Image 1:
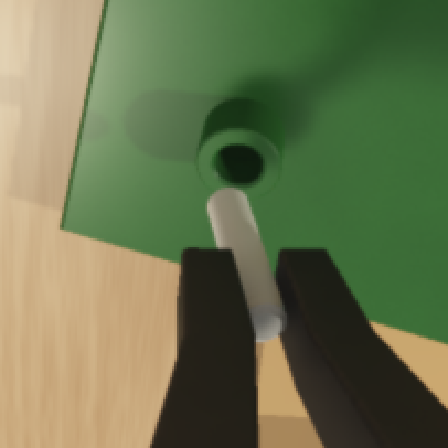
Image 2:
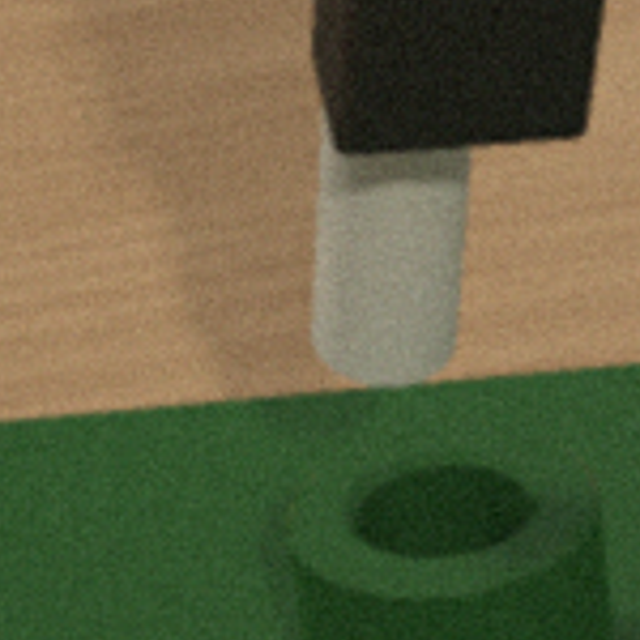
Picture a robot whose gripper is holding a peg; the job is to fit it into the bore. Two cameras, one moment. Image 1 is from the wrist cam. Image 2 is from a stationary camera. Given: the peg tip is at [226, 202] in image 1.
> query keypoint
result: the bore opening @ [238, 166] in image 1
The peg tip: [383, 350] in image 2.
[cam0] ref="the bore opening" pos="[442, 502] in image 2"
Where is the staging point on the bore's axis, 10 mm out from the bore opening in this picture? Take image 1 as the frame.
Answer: [232, 200]

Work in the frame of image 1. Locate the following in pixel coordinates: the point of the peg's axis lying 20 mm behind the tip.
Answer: [248, 273]

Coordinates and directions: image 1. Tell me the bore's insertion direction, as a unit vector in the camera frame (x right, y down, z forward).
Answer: [0.26, -0.65, 0.71]

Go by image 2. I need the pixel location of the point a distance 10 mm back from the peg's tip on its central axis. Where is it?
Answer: [393, 192]

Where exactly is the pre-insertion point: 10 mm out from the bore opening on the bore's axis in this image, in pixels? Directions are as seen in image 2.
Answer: [420, 321]

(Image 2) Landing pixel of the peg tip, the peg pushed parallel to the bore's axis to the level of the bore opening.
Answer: [402, 498]

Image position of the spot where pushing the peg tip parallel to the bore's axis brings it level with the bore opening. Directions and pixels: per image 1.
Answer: [231, 174]

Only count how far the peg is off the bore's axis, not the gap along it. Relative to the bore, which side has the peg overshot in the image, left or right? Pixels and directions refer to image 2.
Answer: Left

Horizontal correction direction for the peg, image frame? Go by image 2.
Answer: right

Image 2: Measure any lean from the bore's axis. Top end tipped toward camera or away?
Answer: toward

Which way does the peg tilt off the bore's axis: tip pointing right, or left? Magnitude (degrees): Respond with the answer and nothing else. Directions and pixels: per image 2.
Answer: 8° left

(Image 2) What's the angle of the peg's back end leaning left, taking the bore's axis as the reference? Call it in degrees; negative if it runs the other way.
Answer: -8

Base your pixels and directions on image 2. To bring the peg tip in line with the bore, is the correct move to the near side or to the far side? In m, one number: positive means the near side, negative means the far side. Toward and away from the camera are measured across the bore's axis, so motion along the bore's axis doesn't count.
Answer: 0.0008

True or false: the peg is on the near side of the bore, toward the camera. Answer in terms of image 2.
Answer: False

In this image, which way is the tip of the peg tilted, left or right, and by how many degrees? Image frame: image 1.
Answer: Left, 15 degrees
